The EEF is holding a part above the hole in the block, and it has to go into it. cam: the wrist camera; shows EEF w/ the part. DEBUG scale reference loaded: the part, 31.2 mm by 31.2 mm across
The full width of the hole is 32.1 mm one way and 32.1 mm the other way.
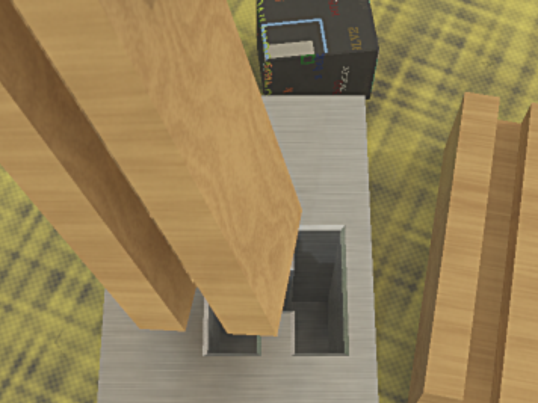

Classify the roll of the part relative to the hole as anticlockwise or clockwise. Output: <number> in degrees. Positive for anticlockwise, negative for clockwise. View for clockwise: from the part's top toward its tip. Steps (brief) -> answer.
Across its tip, its midline runs from (156, 267) to (290, 271)
Matched to the hole, that would run from (154, 277) to (291, 260)
So it's rolled about 10° clockwise
Answer: -10
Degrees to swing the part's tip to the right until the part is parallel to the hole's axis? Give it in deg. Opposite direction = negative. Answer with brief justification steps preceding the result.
Tip at (221, 269)
50 mm back along its center line: (130, 109)
If it were straight, that would be at (204, 135)
The difference has a component of 75.3 px to the left
At about 6.19 px/mm, that's 75.3 / 6.19 = 12.2 mm
Its top leans asin(12.2 / 50) = 14° that way, so its tip points to the right
Answer: -14
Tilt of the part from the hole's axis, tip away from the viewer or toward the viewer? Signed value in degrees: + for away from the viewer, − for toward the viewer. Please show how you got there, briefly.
Tip at (221, 269)
50 mm back along its center line: (130, 109)
If it were straight, that would be at (204, 135)
The difference has a component of 37.7 px away from the viewer
At about 5.28 px/mm, that's 37.7 / 5.28 = 7.1 mm
Its top leans asin(7.1 / 50) = 8° that way, so its tip points toward the viewer
Answer: -8
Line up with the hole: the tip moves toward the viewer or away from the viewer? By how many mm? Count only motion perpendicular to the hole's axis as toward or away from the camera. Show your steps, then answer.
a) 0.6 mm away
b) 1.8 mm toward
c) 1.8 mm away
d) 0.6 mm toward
Tip at (221, 269), hole at (275, 288)
Gap along the axis ≈ 16.2 mm
Pushed straight in, it lands at (225, 298)
Its miss has a component of 6.9 px toward the viewer
Scale that way ≈ 3.87 px/mm
Offset = 6.9 / 3.87 = 1.8 mm
Answer: c
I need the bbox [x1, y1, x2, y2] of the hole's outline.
[207, 228, 344, 352]
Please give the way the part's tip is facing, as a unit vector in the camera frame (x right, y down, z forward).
[0.25, 0.42, 0.87]
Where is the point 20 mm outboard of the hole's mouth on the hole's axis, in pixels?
(276, 251)
